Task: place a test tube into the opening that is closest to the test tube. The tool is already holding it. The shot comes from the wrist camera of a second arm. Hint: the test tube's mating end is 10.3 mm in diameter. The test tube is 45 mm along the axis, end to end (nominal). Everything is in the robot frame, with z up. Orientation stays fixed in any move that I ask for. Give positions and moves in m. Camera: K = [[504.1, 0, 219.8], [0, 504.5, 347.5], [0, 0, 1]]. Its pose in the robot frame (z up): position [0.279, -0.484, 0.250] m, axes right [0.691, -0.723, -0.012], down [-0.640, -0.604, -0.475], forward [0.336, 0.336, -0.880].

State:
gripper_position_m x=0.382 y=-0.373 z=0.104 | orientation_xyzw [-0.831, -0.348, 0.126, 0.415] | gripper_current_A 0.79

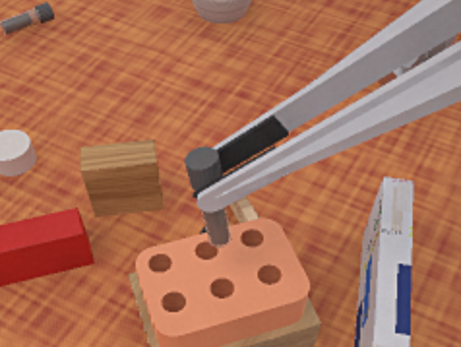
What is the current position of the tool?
x=0.382 y=-0.373 z=0.104
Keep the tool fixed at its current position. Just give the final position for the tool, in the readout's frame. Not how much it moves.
x=0.382 y=-0.373 z=0.104
